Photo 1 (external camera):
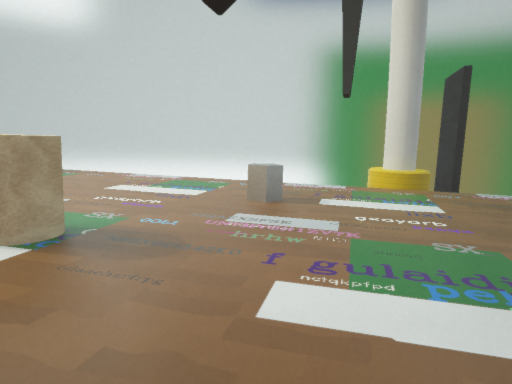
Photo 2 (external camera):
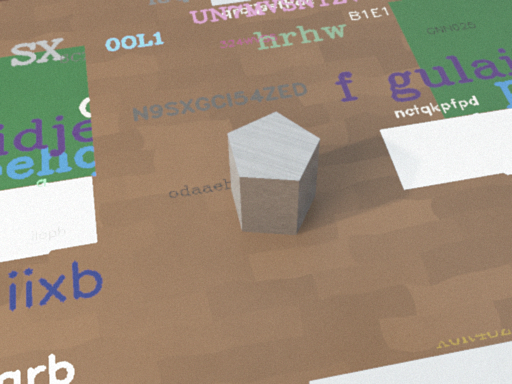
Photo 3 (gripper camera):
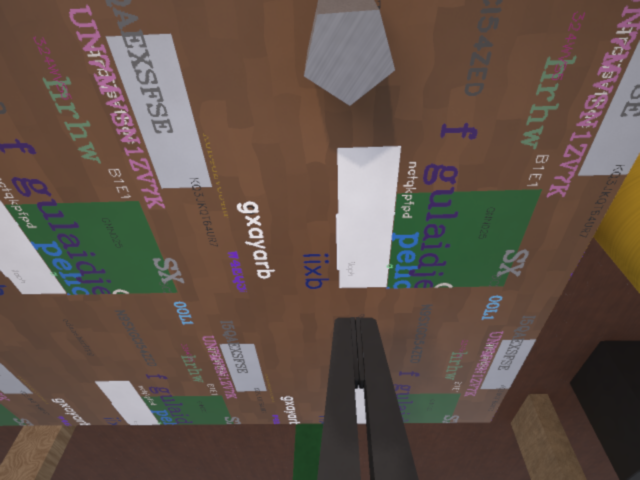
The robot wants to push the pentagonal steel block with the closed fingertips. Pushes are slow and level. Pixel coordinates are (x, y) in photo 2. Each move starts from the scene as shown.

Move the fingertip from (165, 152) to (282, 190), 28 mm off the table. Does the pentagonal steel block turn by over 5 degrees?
Yes

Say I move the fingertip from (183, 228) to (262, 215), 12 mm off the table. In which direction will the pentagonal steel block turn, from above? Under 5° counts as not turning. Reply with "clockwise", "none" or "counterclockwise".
counterclockwise

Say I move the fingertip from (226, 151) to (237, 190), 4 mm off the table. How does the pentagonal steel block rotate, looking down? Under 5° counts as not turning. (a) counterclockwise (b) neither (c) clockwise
a

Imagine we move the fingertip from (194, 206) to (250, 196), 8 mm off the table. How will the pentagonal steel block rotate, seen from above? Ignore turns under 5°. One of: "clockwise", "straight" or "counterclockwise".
straight

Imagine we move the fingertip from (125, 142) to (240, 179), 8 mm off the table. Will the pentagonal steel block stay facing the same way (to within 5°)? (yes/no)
yes

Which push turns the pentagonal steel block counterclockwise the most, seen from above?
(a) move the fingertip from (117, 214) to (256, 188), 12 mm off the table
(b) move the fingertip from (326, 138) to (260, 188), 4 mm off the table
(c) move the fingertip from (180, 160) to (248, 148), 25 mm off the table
(b)

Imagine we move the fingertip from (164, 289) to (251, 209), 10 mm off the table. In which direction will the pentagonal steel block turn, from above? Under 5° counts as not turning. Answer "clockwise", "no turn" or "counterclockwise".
no turn

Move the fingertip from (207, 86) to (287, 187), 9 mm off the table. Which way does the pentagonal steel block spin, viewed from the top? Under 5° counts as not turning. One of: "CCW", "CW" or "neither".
CW

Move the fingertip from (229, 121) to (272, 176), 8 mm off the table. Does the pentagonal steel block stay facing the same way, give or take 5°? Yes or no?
No

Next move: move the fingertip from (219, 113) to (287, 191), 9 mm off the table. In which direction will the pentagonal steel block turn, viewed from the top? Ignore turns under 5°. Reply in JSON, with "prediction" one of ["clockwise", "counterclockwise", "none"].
{"prediction": "clockwise"}

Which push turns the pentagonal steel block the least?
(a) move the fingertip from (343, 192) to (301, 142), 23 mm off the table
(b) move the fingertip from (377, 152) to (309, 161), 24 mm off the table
(b)
